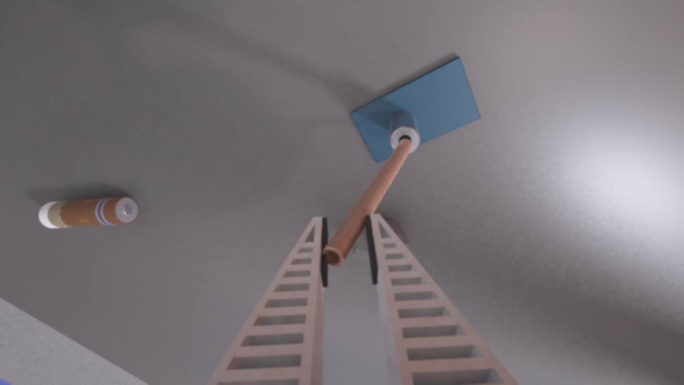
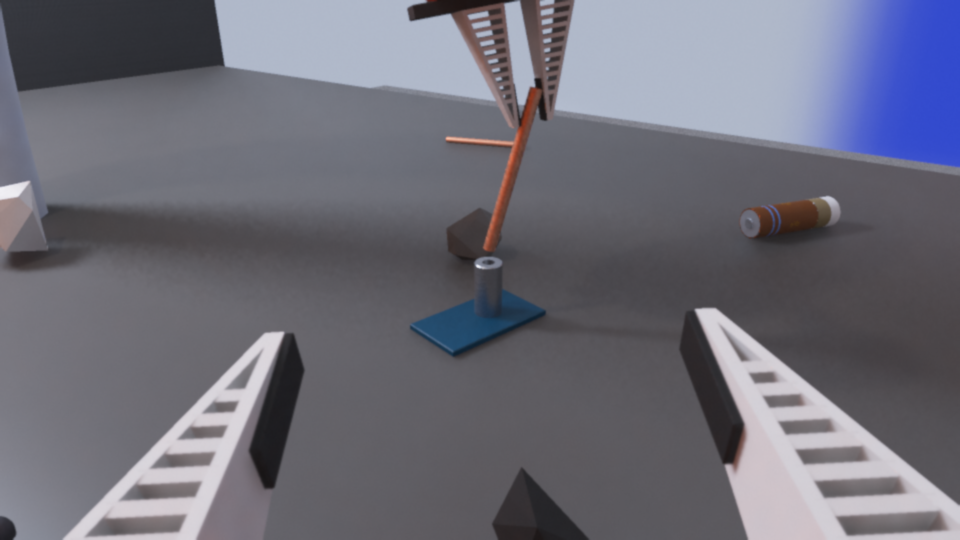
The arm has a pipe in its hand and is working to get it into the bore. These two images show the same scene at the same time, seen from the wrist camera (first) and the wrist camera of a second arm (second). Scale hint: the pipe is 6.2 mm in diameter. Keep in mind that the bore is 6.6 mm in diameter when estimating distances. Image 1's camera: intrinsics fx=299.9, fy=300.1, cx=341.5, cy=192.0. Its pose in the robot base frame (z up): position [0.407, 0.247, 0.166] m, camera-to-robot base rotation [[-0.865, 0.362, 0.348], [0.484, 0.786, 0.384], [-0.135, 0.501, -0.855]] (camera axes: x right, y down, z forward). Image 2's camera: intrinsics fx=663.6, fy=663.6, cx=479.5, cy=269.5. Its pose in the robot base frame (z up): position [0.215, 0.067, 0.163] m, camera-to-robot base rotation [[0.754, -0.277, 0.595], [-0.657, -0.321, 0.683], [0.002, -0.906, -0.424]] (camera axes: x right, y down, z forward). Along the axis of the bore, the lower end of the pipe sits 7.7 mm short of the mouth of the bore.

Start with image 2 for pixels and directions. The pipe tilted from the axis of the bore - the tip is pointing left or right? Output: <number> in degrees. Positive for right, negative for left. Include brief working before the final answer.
Tip at (489, 249)
50 mm back along its center line: (516, 154)
If it were straight, that would be at (489, 152)
The difference has a component of 27.1 px right
At about 2.09 px/mm, that's 27.1 / 2.09 = 13.0 mm
Its back end leans asin(13.0 / 50) = 15° that way, so its tip points left
Answer: -15

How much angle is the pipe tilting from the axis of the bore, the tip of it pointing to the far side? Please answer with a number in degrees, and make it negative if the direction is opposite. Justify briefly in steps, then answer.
If it were straight, the pipe would be seen about 67° from end-on
It's seen about 72° from end-on
Its back end leans 72 - 67 = 5° to the far side, so its tip points to the near side
Answer: -5
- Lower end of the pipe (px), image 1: (405, 145)
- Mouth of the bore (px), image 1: (404, 141)
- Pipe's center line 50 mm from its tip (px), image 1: (372, 196)
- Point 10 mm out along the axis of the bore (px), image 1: (405, 148)
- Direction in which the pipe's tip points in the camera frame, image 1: [0.40, -0.47, 0.79]
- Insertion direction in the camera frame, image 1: [0.13, -0.50, 0.85]
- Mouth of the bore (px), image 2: (488, 262)
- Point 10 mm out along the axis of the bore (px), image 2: (488, 244)
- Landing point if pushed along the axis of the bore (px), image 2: (489, 262)
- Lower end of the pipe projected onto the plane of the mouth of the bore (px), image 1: (405, 139)
